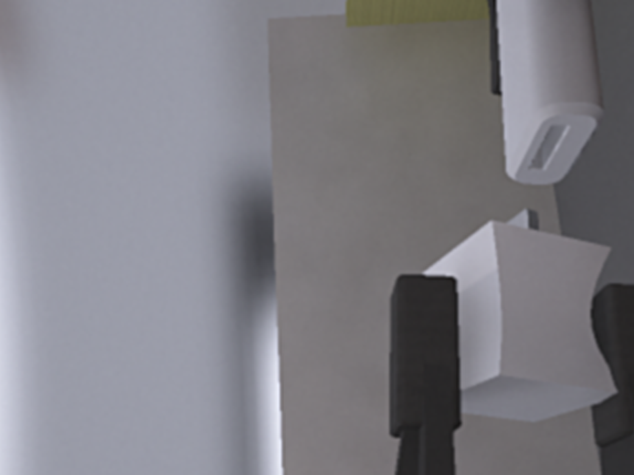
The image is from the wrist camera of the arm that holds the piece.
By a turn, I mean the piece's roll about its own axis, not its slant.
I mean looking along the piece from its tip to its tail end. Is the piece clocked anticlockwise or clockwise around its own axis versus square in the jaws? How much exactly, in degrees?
19 degrees anticlockwise

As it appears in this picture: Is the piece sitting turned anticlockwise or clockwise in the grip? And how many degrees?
19 degrees clockwise

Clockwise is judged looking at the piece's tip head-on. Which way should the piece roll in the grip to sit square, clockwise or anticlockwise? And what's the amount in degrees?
19 degrees clockwise

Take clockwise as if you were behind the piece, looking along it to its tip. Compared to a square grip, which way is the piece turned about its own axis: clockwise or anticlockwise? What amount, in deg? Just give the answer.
19 degrees clockwise
